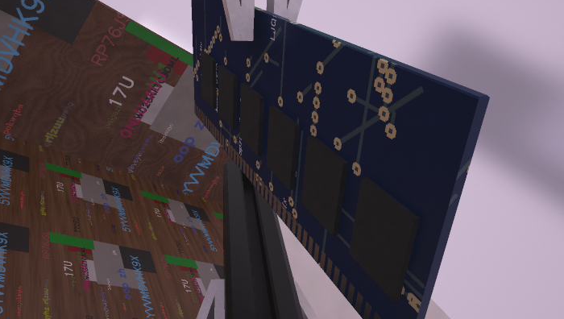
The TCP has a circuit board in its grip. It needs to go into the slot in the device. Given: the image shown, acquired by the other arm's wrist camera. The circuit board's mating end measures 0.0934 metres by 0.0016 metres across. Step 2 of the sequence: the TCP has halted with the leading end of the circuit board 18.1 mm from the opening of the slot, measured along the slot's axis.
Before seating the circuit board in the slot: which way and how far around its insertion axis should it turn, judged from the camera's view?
clockwise 21°
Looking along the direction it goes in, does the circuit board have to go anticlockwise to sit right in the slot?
No
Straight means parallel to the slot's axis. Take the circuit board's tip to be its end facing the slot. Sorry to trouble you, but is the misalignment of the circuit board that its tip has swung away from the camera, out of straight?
Yes
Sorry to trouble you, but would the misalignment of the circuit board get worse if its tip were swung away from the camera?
Yes
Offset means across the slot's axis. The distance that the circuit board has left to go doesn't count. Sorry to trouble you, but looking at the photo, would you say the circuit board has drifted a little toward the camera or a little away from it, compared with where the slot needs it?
toward
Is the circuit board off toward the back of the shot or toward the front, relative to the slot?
Toward the front
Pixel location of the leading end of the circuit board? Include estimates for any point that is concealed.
[260, 189]
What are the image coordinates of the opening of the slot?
[256, 241]
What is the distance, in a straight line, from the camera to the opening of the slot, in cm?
11.0 cm
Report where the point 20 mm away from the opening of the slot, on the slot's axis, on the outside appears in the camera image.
[259, 170]
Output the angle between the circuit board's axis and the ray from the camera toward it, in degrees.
56
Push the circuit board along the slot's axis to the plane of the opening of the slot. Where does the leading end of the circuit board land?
[257, 257]
